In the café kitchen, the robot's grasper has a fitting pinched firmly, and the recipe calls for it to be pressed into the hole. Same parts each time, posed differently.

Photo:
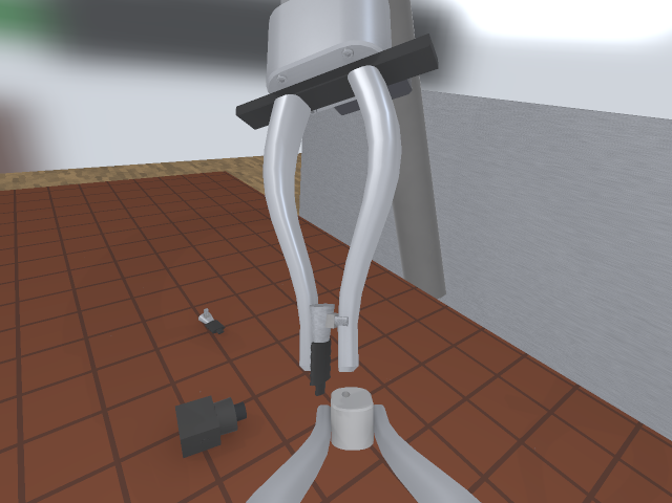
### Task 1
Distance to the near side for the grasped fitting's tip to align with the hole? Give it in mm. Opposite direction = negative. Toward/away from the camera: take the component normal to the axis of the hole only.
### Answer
-19

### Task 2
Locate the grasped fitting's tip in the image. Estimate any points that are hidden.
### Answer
[320, 393]

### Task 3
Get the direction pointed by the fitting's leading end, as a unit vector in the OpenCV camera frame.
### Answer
[-0.02, 1.00, -0.04]

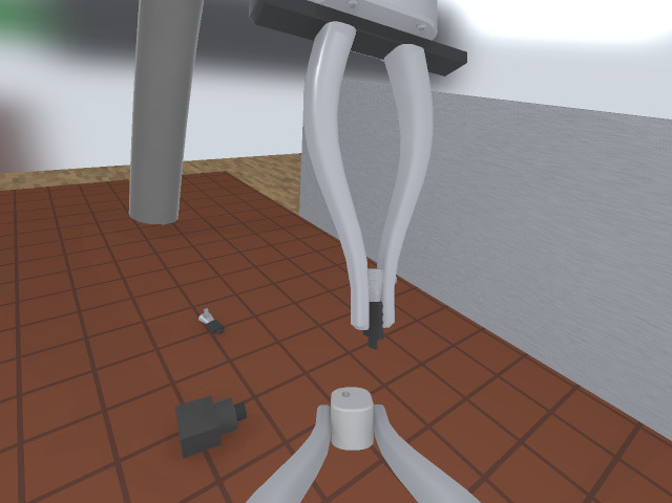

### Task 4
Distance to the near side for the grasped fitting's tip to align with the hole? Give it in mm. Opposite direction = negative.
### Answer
-1

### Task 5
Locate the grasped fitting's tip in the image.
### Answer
[372, 347]

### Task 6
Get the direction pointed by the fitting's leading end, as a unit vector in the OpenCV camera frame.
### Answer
[0.01, 1.00, -0.01]

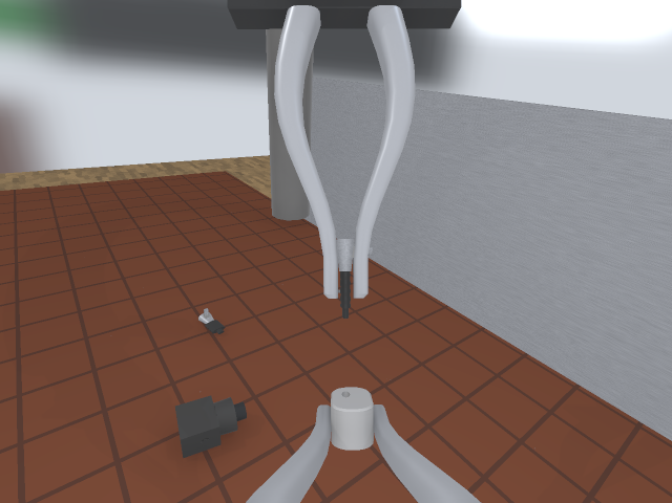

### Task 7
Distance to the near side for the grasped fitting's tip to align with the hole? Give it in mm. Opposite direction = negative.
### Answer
0

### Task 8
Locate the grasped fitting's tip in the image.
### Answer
[345, 317]

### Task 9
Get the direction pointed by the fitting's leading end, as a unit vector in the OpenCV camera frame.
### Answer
[0.01, 1.00, -0.01]

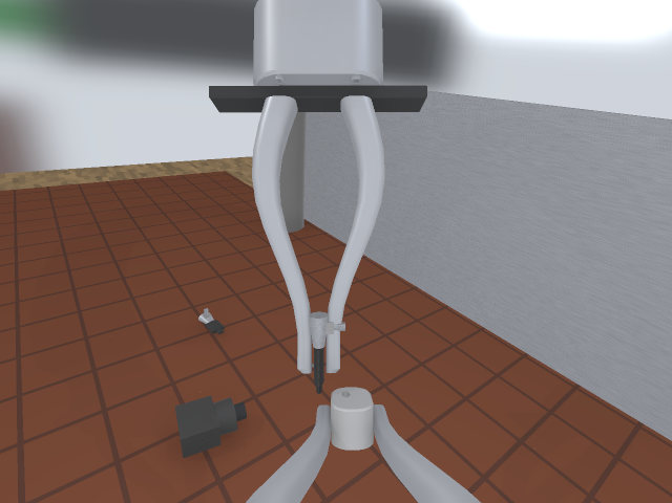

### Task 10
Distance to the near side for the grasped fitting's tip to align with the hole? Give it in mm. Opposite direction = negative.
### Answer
3

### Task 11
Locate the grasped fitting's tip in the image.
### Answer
[319, 391]

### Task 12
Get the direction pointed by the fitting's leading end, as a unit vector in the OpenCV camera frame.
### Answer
[0.00, 1.00, 0.04]
